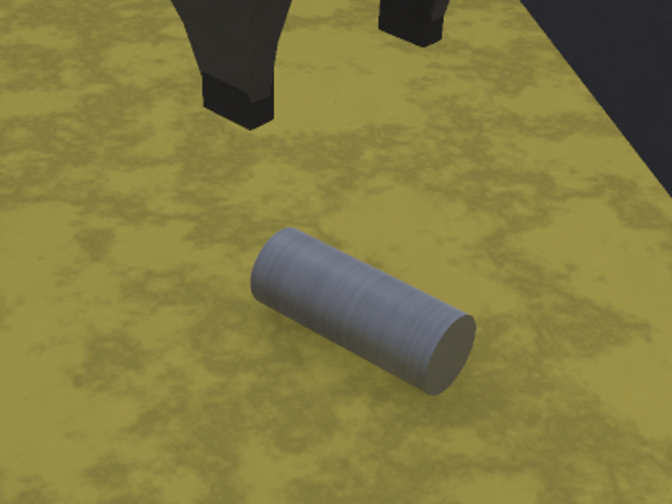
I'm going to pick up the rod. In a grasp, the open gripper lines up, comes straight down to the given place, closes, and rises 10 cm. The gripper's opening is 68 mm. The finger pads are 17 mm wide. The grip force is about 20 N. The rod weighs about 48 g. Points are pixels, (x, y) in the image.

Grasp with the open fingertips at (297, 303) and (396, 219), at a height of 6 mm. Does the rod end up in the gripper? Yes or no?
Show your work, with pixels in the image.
Way in: a finger hits the rod at (318, 260).
Answer: No
